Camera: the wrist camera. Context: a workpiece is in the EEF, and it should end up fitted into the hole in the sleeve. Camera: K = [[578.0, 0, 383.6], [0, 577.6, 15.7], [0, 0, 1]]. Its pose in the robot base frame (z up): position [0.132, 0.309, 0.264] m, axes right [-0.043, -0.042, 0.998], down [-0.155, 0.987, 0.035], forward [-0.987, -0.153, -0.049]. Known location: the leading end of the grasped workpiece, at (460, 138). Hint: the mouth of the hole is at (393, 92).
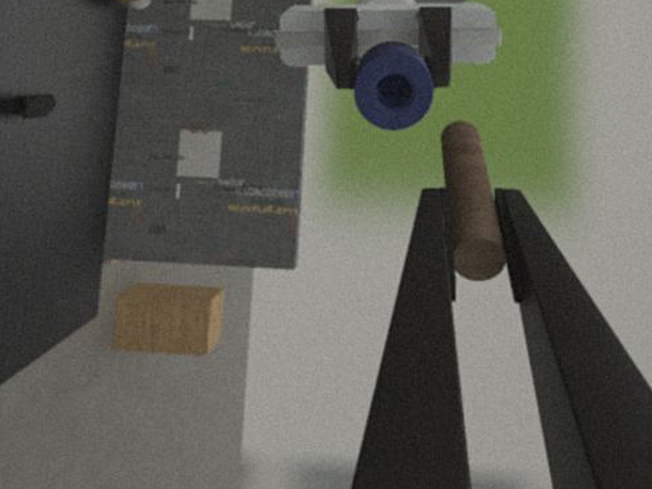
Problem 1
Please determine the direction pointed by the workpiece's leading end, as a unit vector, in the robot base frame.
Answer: [-0.88, -0.48, -0.02]

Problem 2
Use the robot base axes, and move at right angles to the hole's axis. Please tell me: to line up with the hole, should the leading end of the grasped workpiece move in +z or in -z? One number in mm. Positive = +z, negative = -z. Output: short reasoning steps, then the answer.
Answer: Move right ≈ -17.2 mm, along [0.02, -0.30, 0.95]
Move away from the camera ≈ -14.0 mm, along [-0.29, 0.91, 0.29]
z: -17.2 × 0.95 + -14.0 × 0.29 = -20.4 mm
Final answer: -20.4

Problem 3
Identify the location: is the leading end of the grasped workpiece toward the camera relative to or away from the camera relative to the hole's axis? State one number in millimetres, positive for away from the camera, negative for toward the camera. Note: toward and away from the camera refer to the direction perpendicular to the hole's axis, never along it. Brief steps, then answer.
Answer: Leading end at (460, 138), hole at (393, 92)
Gap along the axis ≈ 22.5 mm
Pushed straight in, it lands at (451, 116)
Its miss has a component of 38.5 px away from the camera
Scale that way ≈ 2.75 px/mm
Offset = 38.5 / 2.75 = 14.0 mm
Final answer: +14.0

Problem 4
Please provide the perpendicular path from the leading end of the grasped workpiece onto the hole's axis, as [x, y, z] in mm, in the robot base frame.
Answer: [3.6, -7.6, -20.5]

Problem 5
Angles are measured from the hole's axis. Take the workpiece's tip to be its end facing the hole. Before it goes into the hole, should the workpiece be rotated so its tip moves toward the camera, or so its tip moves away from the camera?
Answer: It should be rotated so its tip moves away from the camera.

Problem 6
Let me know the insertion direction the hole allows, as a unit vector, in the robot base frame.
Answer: [-0.96, -0.28, -0.07]

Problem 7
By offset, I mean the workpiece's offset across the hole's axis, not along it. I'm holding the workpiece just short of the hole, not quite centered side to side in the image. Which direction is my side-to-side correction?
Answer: Leftward.

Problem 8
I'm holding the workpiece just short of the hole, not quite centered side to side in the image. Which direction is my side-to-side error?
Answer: Rightward.

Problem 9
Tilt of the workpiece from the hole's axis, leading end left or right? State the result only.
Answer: right

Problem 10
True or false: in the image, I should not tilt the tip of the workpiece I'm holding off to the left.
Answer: False
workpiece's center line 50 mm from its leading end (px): (477, 252)
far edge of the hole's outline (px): (398, 108)
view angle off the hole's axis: 15°
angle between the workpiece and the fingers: 0°
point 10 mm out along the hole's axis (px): (394, 99)
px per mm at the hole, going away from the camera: 2.8
